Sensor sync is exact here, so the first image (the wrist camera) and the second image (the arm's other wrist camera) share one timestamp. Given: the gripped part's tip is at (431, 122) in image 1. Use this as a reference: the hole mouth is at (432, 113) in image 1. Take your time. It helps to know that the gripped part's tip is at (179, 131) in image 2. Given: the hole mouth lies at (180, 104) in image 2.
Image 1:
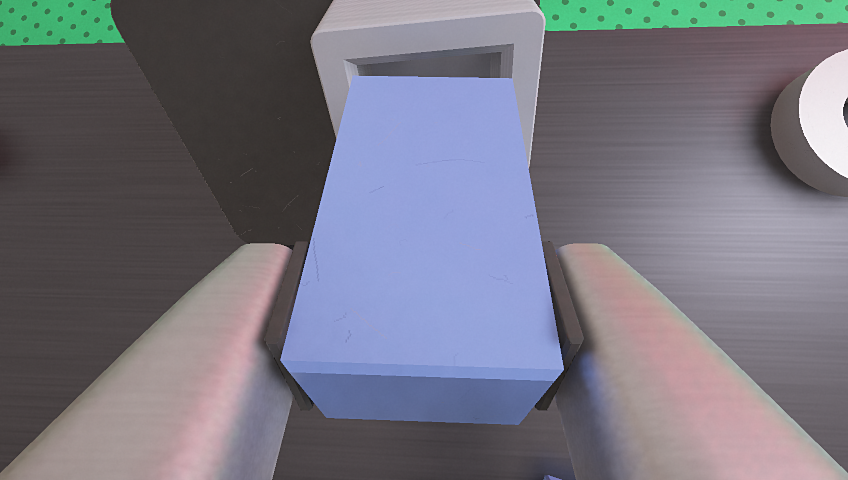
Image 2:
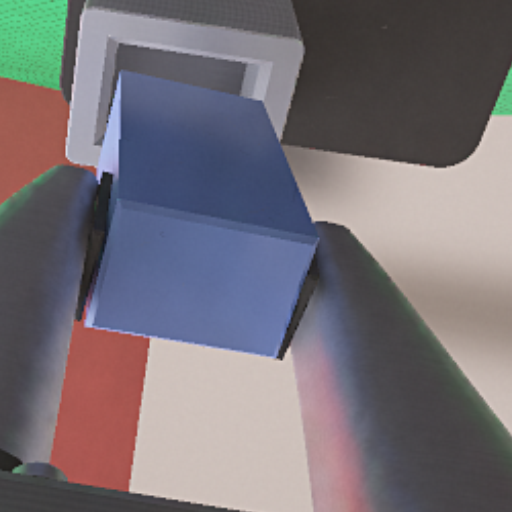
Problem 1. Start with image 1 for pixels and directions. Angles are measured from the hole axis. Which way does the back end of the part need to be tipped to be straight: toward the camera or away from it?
The back end needs to be tipped toward the camera.
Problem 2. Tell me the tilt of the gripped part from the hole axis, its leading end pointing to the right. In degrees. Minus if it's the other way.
2.3
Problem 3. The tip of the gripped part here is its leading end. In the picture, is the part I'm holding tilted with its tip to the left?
No
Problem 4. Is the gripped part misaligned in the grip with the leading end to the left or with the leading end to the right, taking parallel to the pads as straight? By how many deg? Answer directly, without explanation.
2.0 deg right
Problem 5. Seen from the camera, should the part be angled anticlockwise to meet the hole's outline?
Yes
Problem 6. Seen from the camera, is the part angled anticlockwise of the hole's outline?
No
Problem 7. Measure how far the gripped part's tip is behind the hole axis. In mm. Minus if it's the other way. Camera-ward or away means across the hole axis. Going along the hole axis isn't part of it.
-2
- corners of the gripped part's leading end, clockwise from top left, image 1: (358, 77), (506, 80), (492, 160), (370, 157)
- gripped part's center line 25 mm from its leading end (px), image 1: (428, 222)
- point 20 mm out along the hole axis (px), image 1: (434, 167)
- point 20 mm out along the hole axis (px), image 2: (179, 160)
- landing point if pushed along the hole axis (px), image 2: (179, 112)
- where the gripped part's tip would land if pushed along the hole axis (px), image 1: (431, 105)
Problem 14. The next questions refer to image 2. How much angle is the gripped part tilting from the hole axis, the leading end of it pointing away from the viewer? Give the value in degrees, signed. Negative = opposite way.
8.1
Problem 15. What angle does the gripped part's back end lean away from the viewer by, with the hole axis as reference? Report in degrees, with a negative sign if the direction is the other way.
-8.1
